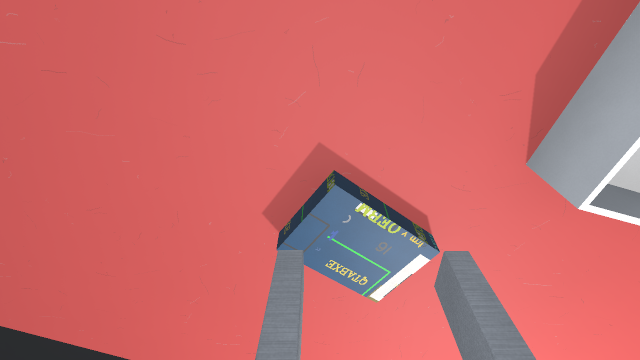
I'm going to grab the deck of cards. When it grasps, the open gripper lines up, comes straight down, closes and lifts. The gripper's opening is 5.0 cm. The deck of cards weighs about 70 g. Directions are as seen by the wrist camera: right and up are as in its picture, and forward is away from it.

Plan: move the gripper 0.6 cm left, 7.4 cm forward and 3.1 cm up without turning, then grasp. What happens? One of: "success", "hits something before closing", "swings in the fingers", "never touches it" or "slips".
slips
